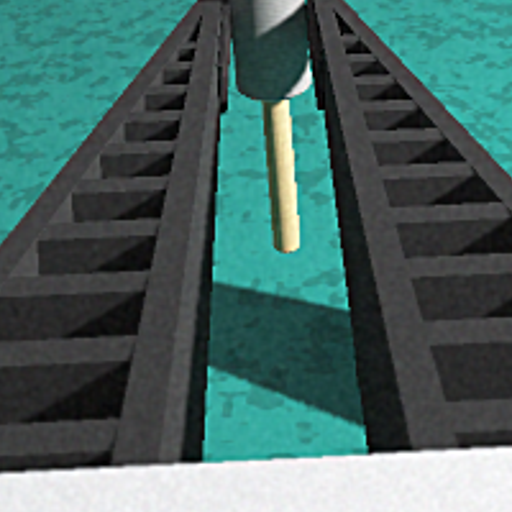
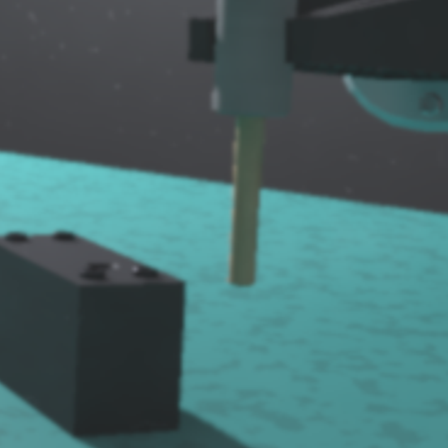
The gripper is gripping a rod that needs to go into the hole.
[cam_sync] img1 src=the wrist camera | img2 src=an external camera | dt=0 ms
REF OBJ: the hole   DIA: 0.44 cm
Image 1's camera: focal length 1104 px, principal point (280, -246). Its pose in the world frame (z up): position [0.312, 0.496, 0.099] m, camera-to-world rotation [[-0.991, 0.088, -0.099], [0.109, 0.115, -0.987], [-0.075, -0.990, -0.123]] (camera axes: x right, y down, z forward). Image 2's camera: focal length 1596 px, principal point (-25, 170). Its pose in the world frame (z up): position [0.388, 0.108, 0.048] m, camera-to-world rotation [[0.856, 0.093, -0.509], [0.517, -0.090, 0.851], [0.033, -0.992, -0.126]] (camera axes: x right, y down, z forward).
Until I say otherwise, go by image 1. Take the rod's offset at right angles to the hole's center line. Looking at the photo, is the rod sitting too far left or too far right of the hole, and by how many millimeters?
Too far left, 26.1 mm

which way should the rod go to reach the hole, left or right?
right

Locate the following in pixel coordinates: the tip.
(286, 246)

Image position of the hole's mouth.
(454, 244)

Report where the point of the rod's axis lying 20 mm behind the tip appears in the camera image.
(277, 125)

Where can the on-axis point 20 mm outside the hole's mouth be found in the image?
(447, 122)

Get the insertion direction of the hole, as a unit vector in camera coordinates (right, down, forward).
[0.08, 0.99, 0.12]

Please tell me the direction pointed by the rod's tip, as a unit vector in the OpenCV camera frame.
[0.08, 0.99, 0.12]

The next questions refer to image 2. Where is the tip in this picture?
(241, 285)

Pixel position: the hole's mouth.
(102, 265)

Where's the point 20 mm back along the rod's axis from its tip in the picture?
(248, 154)

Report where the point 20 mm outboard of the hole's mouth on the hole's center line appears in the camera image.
(108, 143)

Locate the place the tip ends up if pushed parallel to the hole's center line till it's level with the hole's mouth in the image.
(241, 290)

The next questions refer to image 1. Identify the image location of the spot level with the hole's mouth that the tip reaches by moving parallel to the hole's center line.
(287, 251)

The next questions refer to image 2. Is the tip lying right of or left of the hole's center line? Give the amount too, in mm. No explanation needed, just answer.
21.9 mm right

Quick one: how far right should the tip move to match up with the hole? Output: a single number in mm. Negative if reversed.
-21.9

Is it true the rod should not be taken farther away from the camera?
No

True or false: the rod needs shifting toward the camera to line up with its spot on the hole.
False
